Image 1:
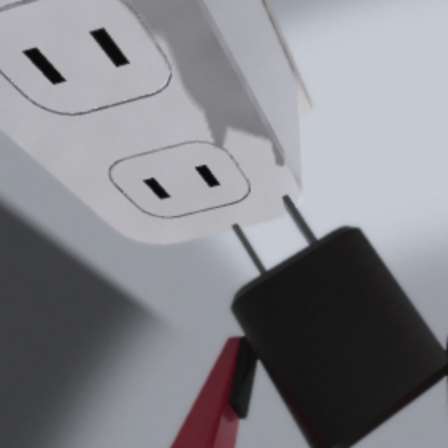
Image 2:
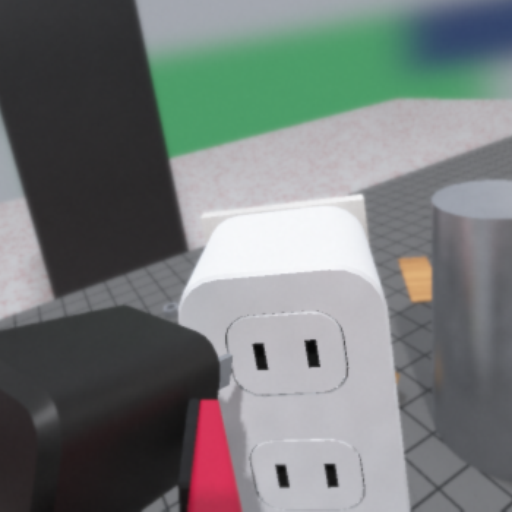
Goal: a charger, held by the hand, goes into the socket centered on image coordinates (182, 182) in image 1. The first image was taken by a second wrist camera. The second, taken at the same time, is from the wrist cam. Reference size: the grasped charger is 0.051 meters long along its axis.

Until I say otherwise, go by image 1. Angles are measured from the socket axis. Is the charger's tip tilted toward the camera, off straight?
Yes.

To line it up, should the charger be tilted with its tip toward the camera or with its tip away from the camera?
Tilt it 9° with its tip away from the camera.

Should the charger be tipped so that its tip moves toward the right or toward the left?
Its tip should move toward the right.

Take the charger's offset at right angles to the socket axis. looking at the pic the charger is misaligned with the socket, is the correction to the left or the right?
to the left

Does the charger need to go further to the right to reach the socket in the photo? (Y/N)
N

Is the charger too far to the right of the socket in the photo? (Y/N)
Y

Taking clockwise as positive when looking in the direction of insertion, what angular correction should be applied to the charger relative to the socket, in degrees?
-10°

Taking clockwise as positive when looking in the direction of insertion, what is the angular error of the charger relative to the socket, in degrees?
10°
